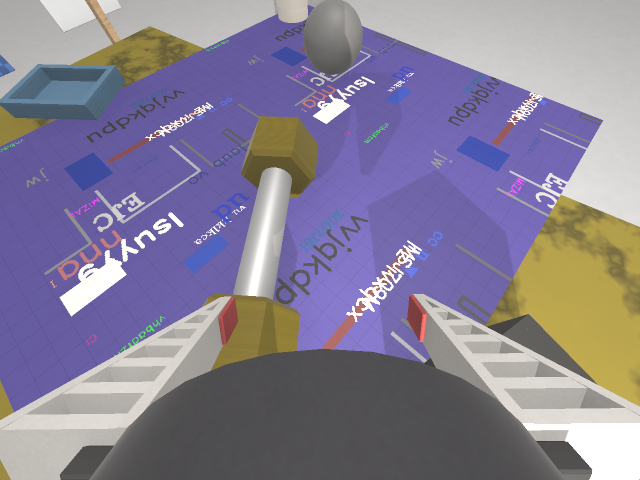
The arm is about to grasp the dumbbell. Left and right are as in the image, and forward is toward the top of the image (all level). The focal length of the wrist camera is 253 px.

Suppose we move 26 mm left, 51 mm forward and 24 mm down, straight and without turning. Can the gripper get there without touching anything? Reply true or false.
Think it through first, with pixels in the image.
Path of the gripper's tip: (322, 308) to (281, 234)
Height above the table: 64 mm to 41 mm
Nothing is in the way.
Answer: true

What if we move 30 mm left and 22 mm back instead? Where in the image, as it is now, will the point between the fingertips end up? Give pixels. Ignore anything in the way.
(247, 363)

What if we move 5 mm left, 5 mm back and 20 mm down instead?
(312, 326)

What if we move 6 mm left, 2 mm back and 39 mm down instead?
(311, 326)

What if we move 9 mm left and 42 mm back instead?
(297, 424)

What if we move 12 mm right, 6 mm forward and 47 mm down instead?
(341, 316)

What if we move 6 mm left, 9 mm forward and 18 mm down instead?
(310, 299)
